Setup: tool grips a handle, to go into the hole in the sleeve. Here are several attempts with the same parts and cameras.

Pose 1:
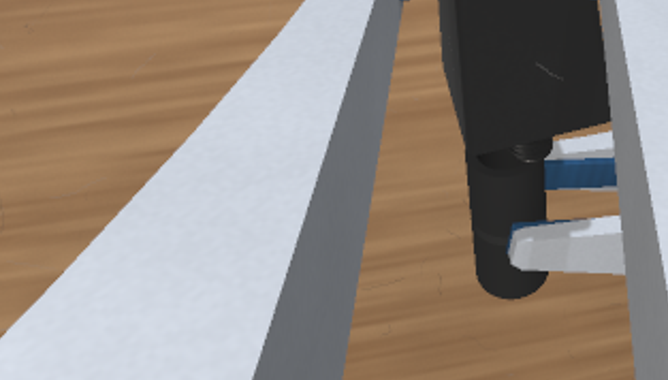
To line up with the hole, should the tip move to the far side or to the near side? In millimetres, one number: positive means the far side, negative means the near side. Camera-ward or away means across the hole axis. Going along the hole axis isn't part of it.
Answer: 1

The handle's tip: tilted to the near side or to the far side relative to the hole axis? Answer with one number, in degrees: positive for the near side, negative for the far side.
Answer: -2

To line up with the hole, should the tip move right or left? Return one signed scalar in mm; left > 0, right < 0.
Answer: 5

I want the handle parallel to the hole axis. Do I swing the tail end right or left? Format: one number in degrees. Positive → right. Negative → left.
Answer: 2
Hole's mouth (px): (504, 148)

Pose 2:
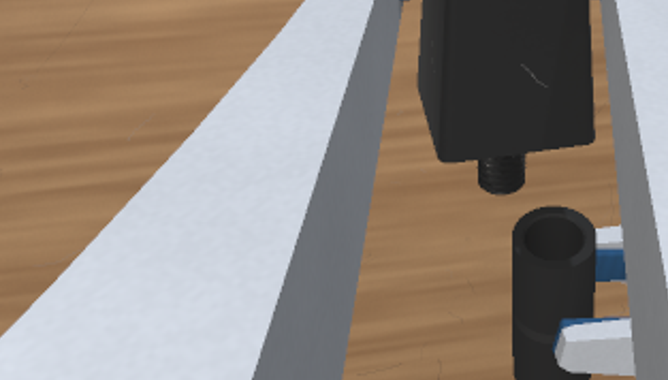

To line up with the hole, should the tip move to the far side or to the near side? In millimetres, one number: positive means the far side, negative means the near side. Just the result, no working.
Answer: -5

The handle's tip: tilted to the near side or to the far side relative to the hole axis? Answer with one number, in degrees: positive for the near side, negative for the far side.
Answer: 6

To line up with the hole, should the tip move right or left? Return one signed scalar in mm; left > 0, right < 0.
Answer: -9

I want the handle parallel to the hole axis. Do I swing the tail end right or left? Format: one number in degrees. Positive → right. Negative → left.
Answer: -1
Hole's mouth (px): (554, 236)

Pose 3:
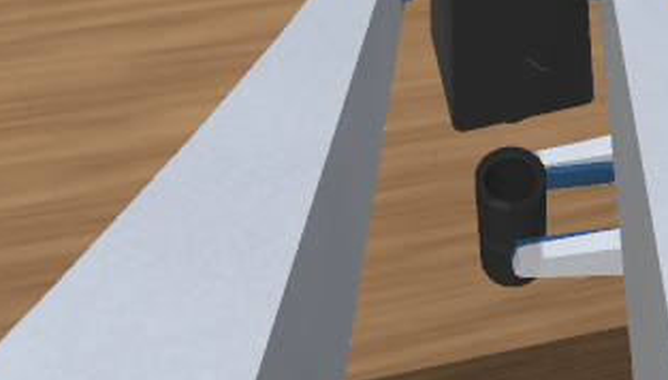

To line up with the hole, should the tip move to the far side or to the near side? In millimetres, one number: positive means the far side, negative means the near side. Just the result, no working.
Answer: -5

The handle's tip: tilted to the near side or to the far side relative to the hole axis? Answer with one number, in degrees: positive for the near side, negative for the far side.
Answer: 0

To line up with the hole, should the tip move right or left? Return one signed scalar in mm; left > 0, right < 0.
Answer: 0

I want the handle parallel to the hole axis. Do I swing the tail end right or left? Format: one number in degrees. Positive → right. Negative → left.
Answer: 0
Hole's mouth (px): (510, 177)

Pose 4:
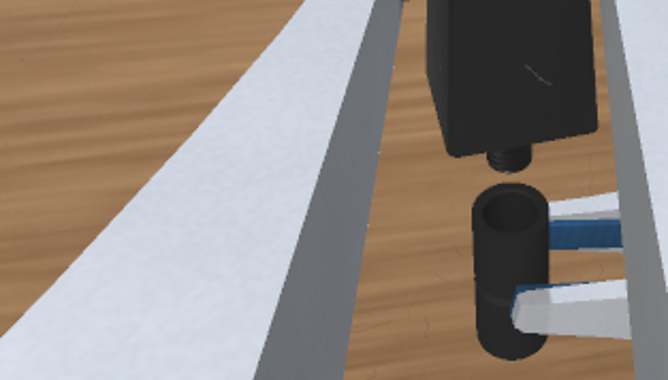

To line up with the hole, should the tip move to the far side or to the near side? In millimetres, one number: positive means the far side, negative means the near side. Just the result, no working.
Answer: 0

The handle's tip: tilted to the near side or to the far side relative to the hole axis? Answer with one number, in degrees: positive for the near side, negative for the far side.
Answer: 0

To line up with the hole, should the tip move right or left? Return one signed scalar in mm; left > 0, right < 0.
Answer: 0

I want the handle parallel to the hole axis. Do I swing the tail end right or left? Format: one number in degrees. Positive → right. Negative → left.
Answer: 0
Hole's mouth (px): (510, 210)

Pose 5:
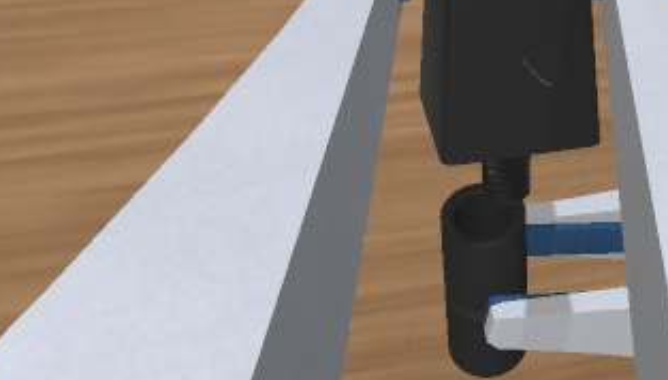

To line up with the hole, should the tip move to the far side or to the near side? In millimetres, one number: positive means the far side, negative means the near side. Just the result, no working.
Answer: -2

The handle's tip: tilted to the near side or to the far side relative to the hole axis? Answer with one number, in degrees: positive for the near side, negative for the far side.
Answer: 12

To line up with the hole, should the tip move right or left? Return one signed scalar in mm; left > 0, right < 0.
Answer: 4

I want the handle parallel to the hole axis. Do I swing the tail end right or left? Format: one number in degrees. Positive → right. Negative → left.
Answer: -1
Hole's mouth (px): (483, 213)

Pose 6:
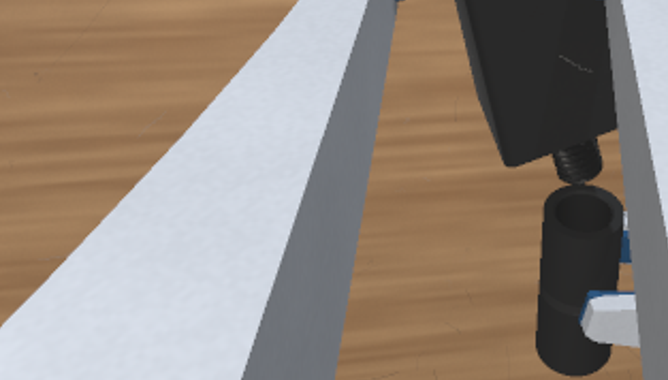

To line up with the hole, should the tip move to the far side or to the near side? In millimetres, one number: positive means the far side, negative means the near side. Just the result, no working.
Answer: 1

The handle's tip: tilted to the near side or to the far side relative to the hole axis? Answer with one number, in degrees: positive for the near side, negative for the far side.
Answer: 0

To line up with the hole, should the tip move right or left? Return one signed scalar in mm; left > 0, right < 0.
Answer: -1

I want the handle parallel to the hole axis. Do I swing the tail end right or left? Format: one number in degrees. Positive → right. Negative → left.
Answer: 17
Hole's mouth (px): (584, 210)

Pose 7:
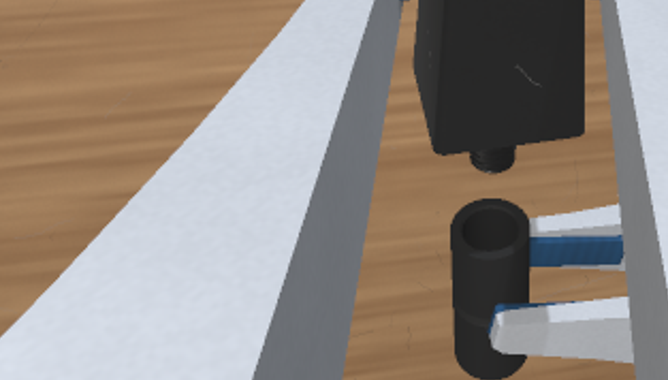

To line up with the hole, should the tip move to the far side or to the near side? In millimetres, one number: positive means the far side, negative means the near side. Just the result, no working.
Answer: -4

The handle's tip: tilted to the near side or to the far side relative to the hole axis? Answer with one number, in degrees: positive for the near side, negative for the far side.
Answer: 0

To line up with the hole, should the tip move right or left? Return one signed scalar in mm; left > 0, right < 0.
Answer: 1

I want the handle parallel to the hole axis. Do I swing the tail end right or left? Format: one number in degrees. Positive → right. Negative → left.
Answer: -2
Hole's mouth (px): (490, 227)

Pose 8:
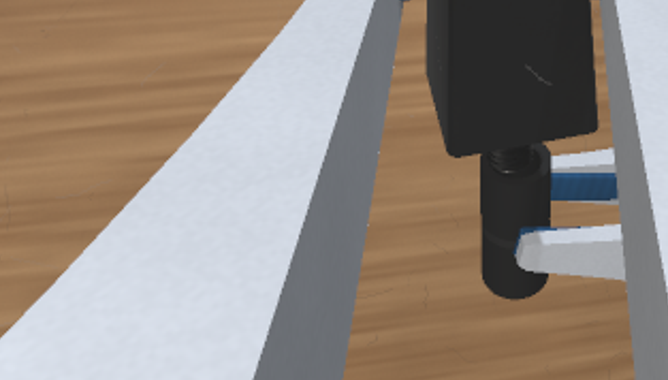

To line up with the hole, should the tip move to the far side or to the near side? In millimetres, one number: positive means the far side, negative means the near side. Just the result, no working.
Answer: 15

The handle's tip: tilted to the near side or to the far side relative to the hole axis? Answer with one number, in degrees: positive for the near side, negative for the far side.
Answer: 0

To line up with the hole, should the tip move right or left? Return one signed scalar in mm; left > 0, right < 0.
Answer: -1

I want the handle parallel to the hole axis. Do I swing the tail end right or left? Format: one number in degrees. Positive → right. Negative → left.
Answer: 1
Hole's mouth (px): (515, 158)
